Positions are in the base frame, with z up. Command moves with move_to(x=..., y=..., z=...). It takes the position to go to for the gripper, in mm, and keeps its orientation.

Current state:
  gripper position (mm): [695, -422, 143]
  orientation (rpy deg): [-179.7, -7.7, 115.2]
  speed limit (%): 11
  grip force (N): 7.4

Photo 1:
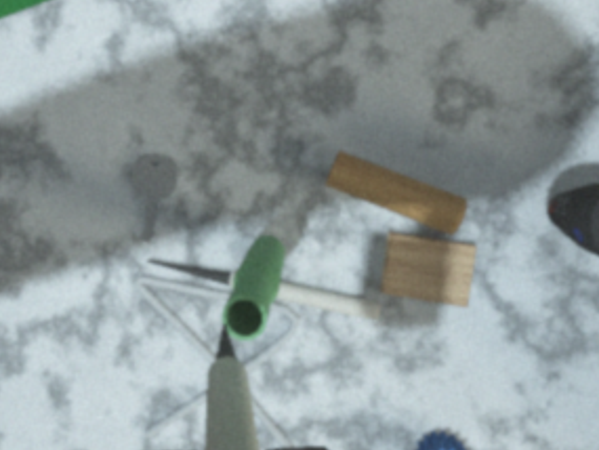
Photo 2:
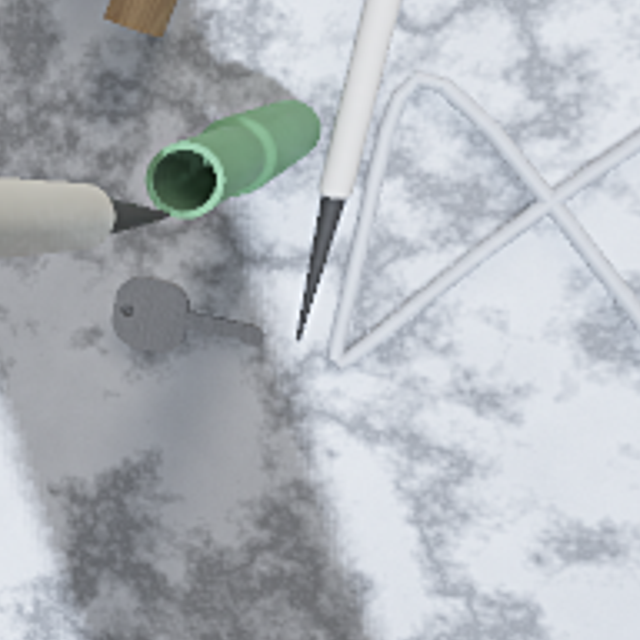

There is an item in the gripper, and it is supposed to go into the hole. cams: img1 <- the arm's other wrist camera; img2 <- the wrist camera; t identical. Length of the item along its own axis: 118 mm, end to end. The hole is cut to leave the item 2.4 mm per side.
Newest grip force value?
7.4 N
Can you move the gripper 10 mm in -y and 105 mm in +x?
move_to(x=800, y=-432, z=143)
